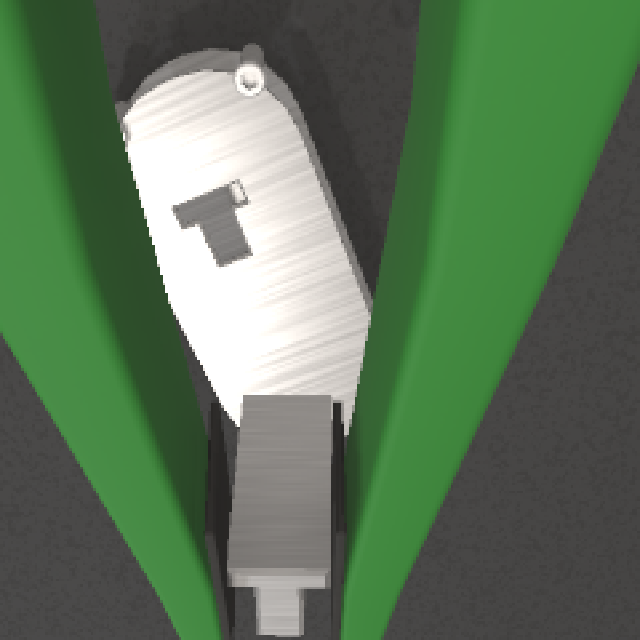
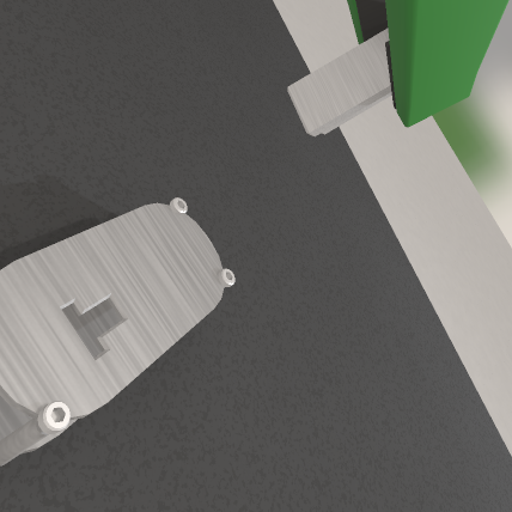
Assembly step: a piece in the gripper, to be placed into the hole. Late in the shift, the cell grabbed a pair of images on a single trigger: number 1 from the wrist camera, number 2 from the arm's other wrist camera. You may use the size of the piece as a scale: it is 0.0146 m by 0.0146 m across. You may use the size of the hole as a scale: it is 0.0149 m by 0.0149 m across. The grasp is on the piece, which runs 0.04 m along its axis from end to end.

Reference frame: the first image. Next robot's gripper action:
Tilt the piece's back end 8° toward the camera, pivoting on its leading end. Twist it 21° counterclockwise, as seen from its back end. Move the piece 16.0 mm left and 3.2 mm toward the camera. Then push it straight in.
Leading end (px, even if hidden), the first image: (288, 427)
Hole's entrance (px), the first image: (220, 228)
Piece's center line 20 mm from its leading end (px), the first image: (284, 508)
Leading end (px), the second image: (307, 118)
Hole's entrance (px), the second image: (99, 319)
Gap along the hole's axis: 75.3 mm
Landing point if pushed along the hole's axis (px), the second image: (100, 265)
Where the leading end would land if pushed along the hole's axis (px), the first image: (291, 250)
